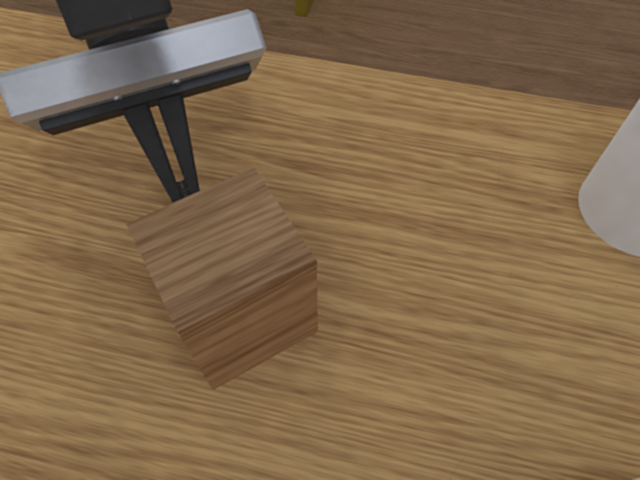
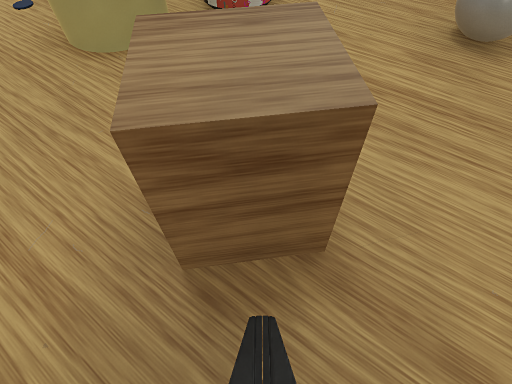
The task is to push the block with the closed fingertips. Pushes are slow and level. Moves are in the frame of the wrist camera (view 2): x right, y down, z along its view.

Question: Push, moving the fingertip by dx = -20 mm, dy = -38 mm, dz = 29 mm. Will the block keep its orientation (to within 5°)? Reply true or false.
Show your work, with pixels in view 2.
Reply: The push goes from (262, 320) to (219, 218).
In view 2, it goes mostly up.
The center of mass is at (243, 149). Projected to the push's height, it's at (246, 197).
The push's line passes left of the center of mass.
Pushing up, left of the center of mass, turns it clockwise.
Answer: false

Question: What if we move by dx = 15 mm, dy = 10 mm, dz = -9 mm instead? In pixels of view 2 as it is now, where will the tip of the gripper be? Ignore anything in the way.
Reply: (305, 358)
